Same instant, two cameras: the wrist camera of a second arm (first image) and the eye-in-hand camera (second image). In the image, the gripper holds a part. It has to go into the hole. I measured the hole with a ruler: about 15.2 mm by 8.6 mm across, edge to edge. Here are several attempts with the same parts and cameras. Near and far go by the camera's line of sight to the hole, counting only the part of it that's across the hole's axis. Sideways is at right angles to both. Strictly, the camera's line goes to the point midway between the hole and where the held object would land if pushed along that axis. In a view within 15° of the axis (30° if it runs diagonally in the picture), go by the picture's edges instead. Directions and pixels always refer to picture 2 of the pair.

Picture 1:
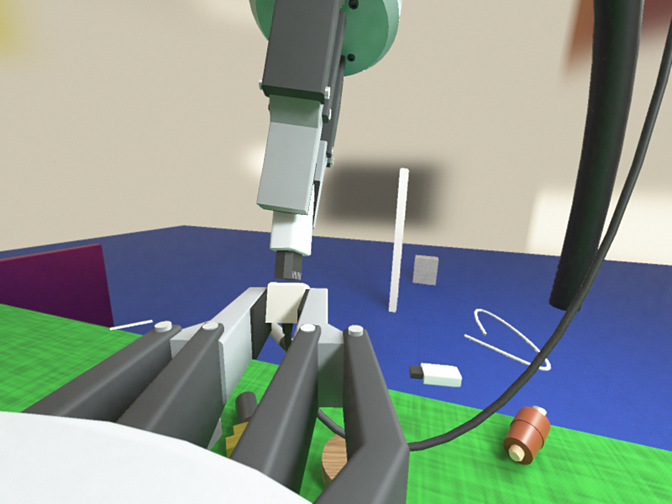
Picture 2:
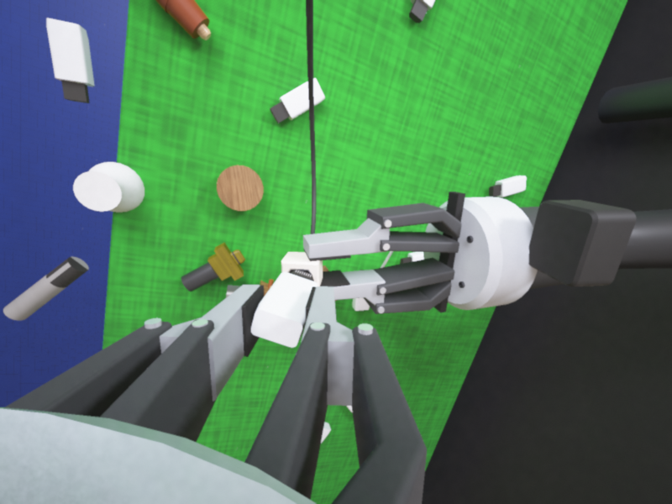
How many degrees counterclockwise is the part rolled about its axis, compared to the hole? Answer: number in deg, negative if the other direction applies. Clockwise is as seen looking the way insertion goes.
-17

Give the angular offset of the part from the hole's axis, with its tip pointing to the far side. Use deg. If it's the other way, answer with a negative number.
1

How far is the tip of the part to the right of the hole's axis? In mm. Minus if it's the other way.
1.9

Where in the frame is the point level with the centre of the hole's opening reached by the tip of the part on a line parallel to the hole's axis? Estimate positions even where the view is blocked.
[303, 276]

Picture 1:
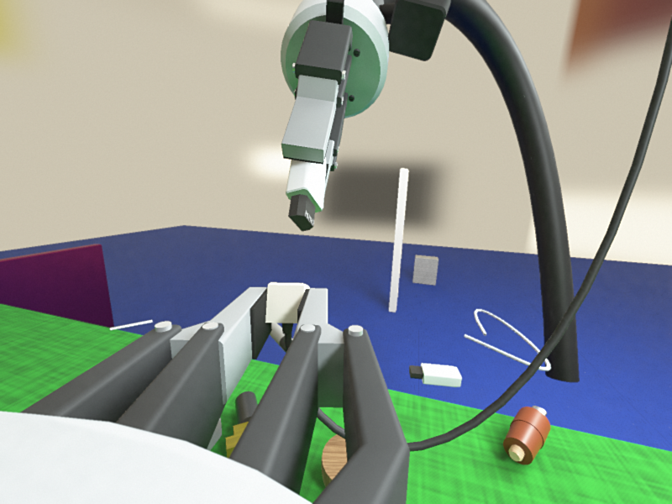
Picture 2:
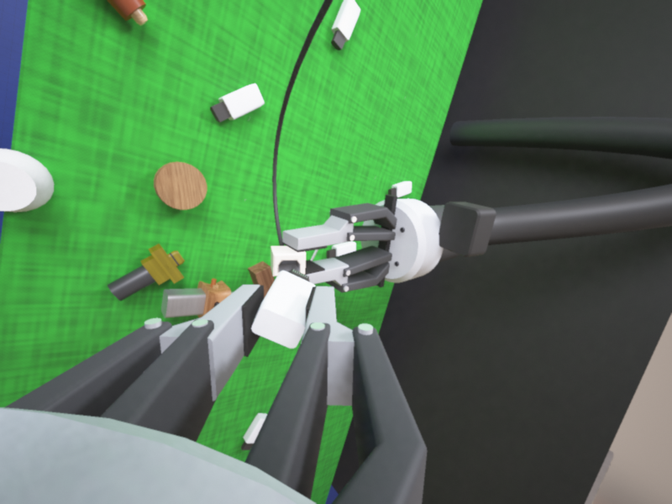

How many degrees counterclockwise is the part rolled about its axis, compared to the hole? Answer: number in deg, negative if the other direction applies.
-22

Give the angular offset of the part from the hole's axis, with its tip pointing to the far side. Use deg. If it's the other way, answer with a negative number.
9

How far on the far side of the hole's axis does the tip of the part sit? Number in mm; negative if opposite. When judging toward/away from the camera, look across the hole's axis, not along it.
-4.7

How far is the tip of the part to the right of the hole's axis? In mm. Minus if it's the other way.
2.1

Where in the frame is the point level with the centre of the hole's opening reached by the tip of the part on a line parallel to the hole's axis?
[289, 259]
